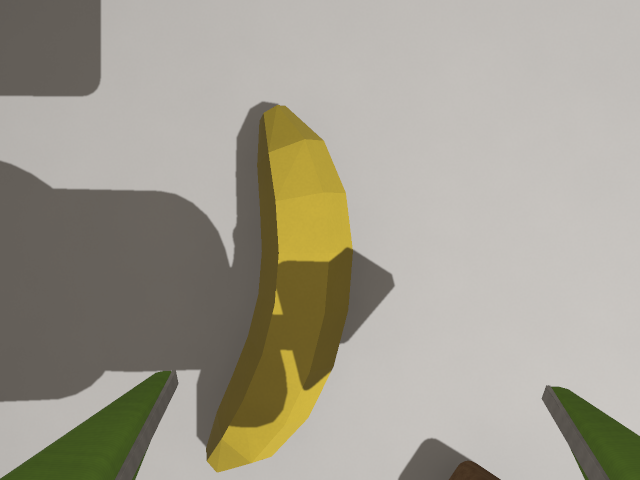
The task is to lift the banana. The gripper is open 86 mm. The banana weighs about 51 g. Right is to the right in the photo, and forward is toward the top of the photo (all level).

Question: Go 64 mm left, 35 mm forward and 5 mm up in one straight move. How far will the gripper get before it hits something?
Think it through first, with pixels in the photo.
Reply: Path of the gripper's tip: (357, 384) to (80, 236)
Height above the table: 46 mm to 50 mm
Nothing is in the way.
Answer: All the way
